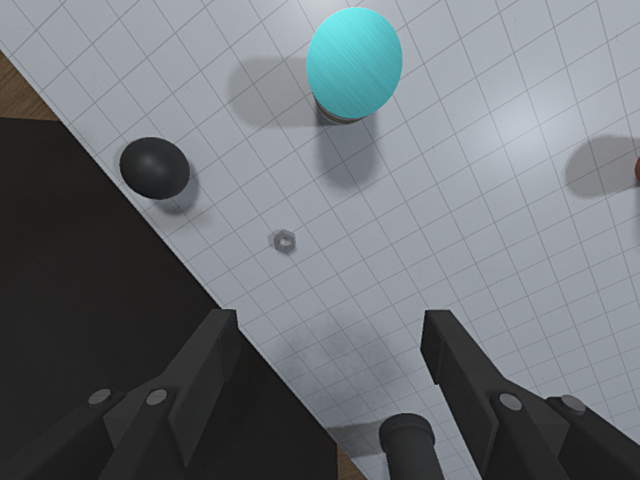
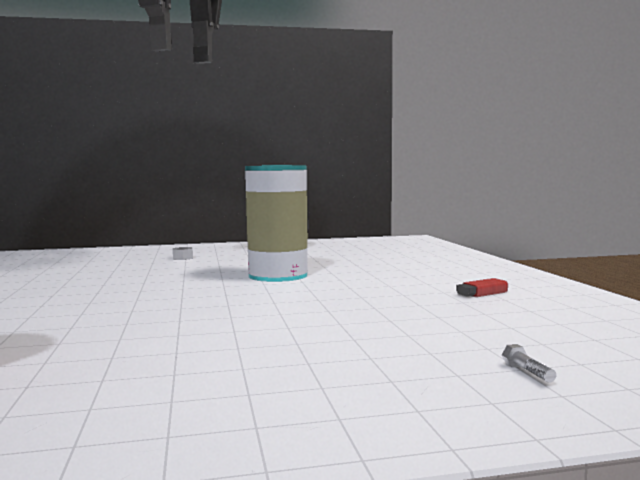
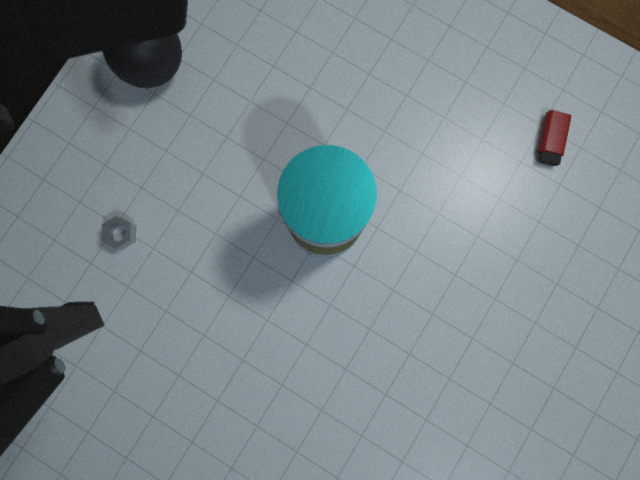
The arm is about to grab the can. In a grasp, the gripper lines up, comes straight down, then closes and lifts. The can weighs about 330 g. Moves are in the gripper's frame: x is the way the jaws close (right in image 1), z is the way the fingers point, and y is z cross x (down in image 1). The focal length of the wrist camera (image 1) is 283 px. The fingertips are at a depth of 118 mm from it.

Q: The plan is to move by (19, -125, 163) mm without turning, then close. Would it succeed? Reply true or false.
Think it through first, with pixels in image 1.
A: Open fingertips: (304, 72) and (398, 70)
Their height above the table: 84 mm
Way in: clear.
The fingers overlap it by 38 mm from their tips.
Width at the pads: 65 mm
Once gripped, the pads press on it head-on.
Weight: about 330 g
Center of mass: (348, 82), 4 mm horizontally from the middle of where it's gripped
The pads can hold that.
Answer: true

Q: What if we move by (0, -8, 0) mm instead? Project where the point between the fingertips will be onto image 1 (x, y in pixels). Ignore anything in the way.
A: (329, 312)

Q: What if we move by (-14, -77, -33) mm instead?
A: (264, 128)
